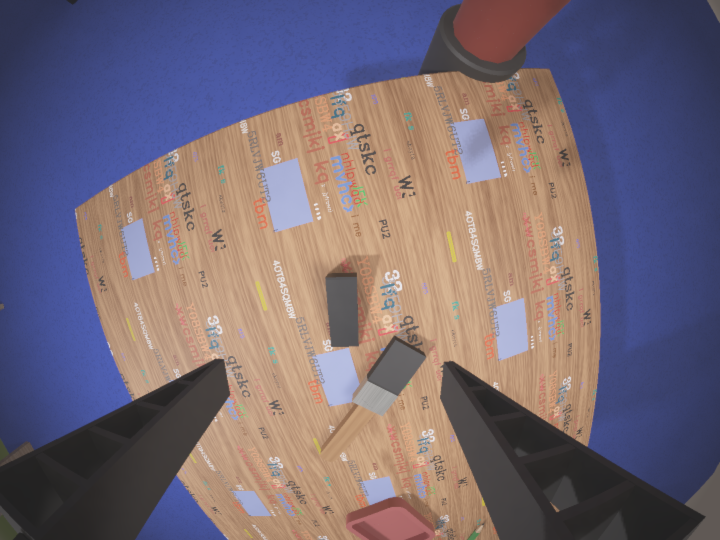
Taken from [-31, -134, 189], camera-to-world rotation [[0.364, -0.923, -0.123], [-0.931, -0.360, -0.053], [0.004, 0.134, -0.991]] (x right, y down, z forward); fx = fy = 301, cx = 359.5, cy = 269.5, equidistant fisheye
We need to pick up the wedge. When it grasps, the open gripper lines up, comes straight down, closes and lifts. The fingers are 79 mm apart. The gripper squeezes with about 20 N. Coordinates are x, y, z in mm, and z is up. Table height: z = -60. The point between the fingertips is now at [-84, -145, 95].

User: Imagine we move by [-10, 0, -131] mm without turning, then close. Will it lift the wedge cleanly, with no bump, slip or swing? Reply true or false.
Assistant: false

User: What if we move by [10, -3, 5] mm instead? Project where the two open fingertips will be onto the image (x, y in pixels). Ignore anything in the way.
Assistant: [234, 364] and [465, 365]

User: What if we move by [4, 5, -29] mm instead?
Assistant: [243, 336] and [418, 337]

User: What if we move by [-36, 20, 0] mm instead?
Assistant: [175, 419] and [354, 439]

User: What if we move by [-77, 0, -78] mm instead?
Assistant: [249, 412] and [361, 417]
